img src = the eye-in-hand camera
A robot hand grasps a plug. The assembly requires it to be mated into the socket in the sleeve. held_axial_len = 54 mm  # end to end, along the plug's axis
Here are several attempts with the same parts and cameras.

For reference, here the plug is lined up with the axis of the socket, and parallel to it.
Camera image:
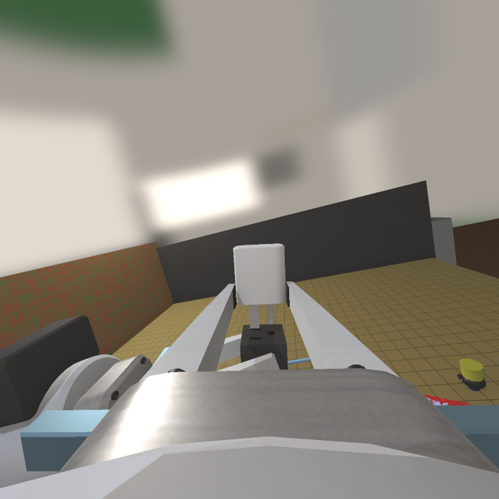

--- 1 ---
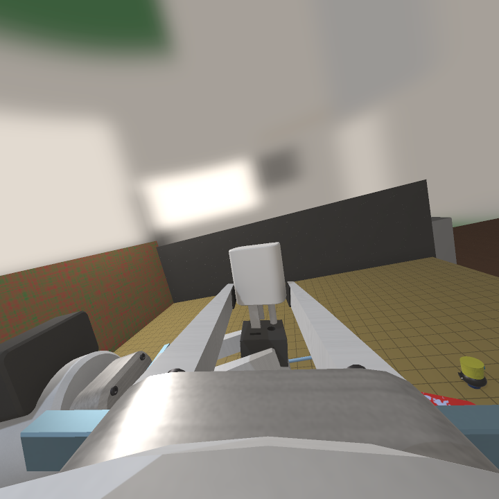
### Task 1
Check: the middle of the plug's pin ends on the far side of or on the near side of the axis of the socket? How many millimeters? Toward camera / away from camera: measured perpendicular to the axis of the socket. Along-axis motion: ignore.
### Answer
0 mm
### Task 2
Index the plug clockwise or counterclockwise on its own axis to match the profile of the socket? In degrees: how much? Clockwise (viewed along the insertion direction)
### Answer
Counterclockwise, 13°
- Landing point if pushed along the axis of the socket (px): (265, 328)

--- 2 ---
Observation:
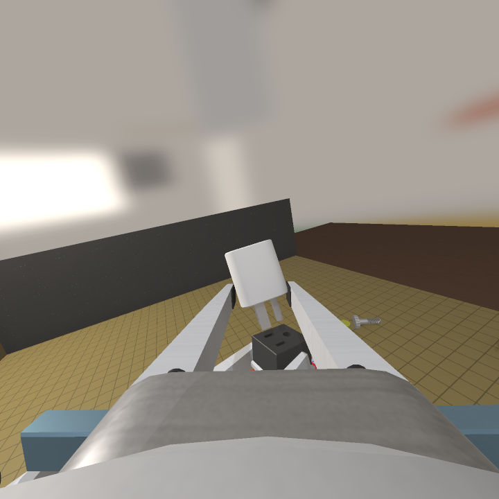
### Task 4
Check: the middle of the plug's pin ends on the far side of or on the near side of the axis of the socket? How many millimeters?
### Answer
Near side, 1 mm
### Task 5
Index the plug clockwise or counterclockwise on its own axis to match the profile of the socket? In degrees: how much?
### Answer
Counterclockwise, 23°
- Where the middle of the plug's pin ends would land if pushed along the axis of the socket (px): (272, 337)

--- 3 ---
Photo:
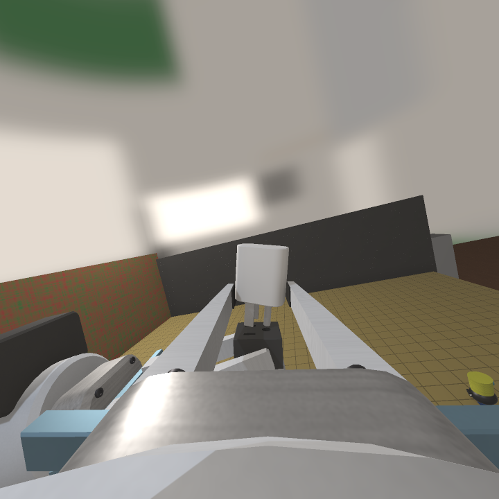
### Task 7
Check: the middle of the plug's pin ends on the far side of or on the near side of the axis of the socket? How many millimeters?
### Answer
Far side, 5 mm
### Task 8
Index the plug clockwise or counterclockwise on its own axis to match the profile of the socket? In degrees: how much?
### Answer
Counterclockwise, 15°
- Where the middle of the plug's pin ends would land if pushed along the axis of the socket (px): (258, 326)

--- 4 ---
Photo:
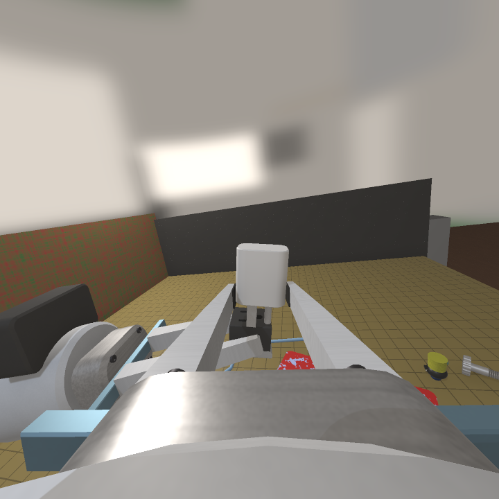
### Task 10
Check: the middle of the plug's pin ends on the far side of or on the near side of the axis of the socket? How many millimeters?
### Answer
Near side, 10 mm
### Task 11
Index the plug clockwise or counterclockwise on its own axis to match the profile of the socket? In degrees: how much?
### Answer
Counterclockwise, 3°
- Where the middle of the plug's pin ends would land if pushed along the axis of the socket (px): (258, 324)

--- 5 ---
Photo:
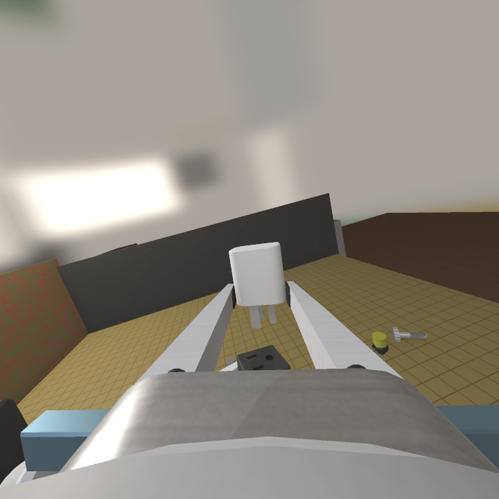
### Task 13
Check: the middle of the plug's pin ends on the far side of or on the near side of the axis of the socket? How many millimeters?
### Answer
Far side, 2 mm
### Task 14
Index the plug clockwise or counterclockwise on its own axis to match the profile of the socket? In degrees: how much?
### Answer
Counterclockwise, 30°
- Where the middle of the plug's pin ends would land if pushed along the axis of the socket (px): (268, 357)

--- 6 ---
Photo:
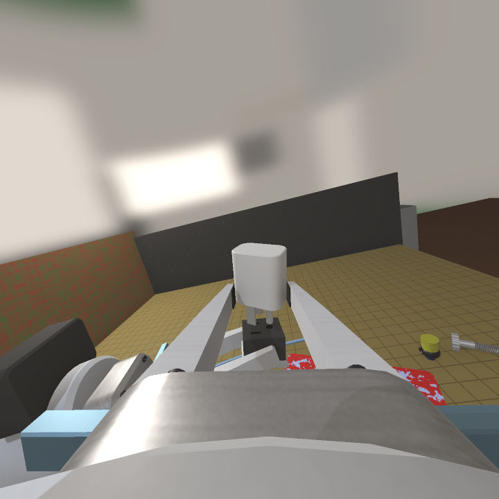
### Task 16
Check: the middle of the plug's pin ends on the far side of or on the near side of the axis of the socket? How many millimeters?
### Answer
Near side, 6 mm
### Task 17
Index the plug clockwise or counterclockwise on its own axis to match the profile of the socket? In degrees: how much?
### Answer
Counterclockwise, 29°
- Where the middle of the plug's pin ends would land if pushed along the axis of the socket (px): (262, 332)

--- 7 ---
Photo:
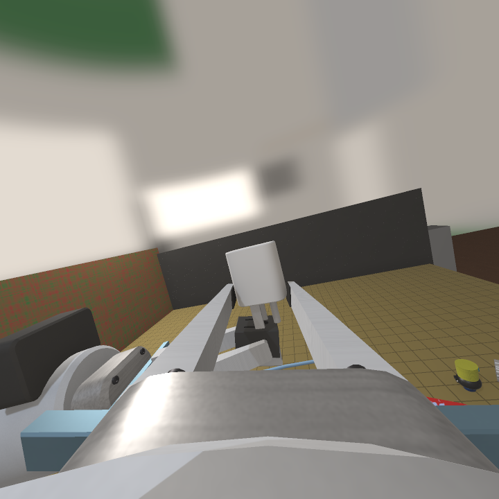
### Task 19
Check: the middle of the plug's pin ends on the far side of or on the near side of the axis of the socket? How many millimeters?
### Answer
Near side, 9 mm
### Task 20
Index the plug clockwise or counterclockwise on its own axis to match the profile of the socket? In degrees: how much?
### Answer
Counterclockwise, 12°
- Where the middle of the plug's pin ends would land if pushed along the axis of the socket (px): (269, 328)
